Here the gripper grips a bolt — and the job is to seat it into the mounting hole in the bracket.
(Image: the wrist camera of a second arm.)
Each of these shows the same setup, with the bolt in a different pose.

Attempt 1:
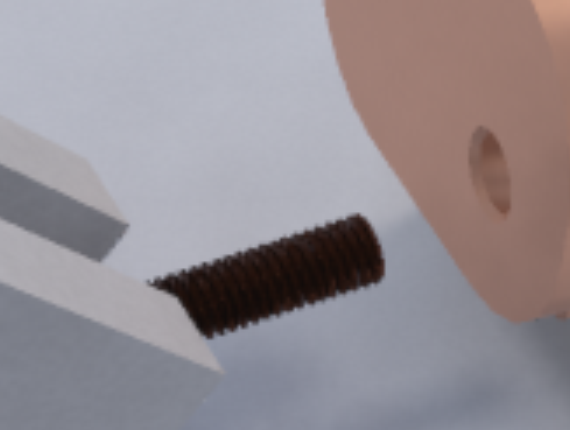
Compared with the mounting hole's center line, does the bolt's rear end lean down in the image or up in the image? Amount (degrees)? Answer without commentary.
Down, 5°

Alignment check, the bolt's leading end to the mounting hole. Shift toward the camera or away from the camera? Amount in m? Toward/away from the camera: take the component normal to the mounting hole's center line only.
Toward, 0.0020 m

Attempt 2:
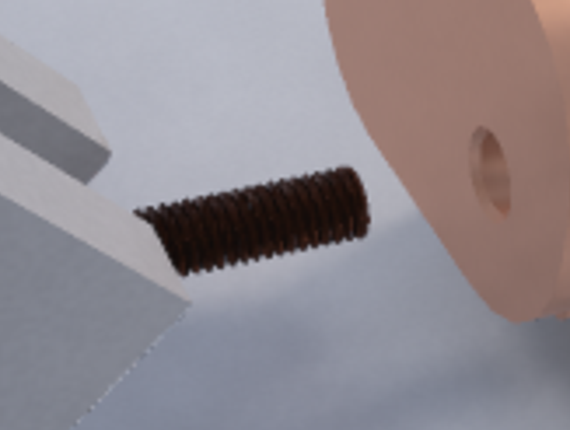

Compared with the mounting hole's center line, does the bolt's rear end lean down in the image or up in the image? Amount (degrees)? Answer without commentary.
0°

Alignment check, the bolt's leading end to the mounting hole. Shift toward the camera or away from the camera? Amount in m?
Toward, 0.0001 m

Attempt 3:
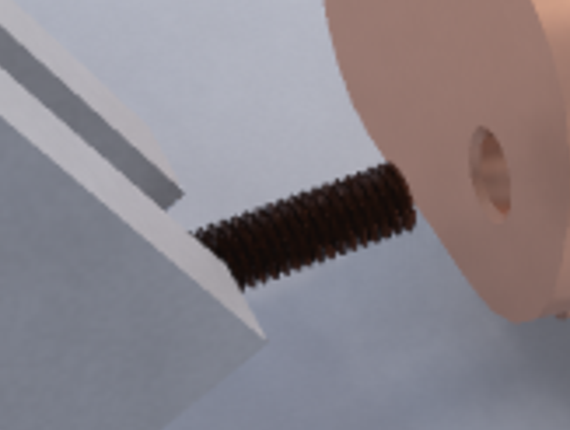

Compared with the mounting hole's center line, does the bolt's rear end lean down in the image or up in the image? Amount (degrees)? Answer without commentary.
Down, 7°

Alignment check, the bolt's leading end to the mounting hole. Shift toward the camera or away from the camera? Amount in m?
0.0000 m

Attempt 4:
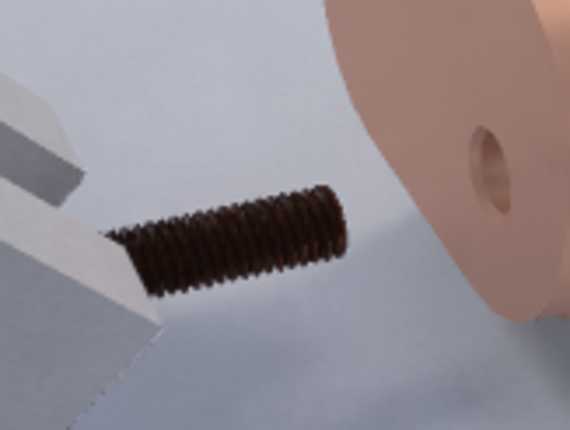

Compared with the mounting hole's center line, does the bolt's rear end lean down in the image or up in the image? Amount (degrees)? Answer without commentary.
0°

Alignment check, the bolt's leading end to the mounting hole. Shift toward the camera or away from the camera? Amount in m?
Away, 0.0011 m

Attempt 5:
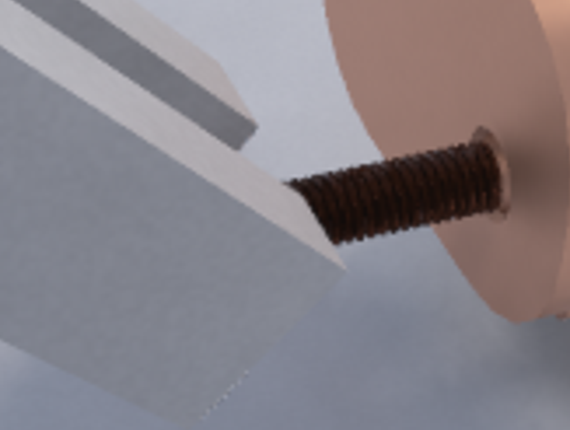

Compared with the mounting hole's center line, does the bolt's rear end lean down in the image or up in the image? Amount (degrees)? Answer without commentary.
0°

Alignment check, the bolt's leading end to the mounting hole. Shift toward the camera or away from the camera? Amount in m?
0.0000 m

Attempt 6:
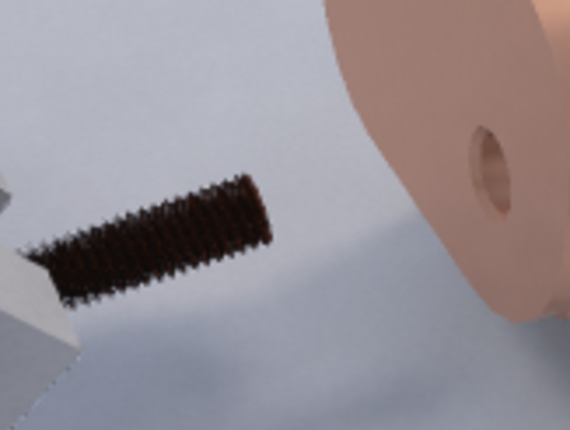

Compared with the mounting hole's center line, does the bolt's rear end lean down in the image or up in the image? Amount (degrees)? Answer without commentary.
Down, 6°

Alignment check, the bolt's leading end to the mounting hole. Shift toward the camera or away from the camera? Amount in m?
Away, 0.0009 m
